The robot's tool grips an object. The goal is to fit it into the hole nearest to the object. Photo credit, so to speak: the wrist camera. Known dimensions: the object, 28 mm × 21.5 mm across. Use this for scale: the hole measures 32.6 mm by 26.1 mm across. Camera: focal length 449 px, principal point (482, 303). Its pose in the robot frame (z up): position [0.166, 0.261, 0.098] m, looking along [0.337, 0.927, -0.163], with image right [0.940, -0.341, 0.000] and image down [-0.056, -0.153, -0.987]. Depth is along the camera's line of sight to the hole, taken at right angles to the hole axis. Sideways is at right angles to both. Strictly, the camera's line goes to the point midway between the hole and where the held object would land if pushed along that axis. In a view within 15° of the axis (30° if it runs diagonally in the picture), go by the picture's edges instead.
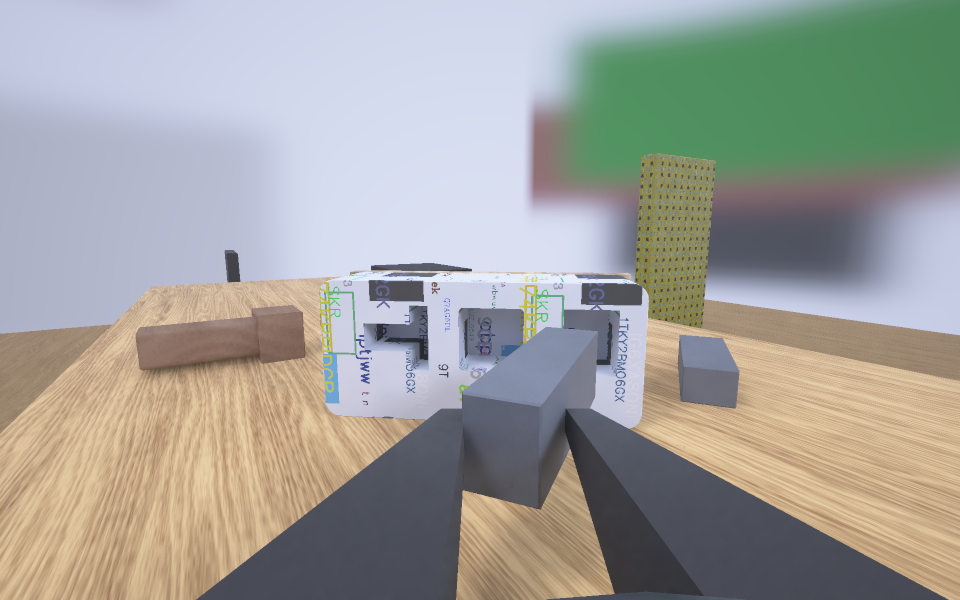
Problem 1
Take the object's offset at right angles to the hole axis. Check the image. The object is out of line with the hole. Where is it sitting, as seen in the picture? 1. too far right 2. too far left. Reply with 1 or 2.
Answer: 2
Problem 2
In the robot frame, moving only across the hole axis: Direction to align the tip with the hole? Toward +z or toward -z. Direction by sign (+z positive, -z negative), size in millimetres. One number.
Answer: 0
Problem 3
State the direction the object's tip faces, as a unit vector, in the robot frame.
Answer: [0.68, 0.73, 0.01]
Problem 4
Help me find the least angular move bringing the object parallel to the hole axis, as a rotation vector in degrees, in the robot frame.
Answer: [0, 0, 17]
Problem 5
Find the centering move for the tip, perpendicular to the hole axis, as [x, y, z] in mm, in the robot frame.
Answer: [10.6, -5.3, 0.5]
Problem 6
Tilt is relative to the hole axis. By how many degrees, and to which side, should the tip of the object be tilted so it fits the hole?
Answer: 16° to the left
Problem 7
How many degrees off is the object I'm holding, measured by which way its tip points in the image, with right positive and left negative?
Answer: 16°
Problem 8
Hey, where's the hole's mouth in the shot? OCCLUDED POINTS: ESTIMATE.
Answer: (590, 343)
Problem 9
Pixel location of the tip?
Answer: (570, 361)
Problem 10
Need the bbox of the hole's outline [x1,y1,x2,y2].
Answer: [562, 309, 620, 376]
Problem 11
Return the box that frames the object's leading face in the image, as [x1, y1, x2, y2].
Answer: [546, 327, 596, 395]
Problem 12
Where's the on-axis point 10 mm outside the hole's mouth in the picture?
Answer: (593, 348)
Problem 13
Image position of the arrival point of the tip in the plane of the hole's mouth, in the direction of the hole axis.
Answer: (565, 343)
